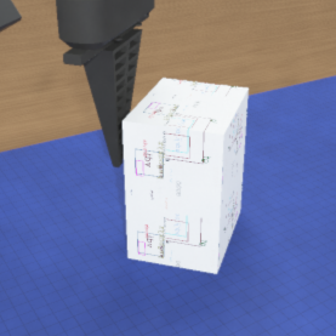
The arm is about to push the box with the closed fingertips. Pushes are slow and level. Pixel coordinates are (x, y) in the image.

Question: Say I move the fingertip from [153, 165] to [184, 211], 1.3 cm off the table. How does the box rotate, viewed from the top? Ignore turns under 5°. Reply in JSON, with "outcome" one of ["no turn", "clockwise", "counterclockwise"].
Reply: {"outcome": "no turn"}
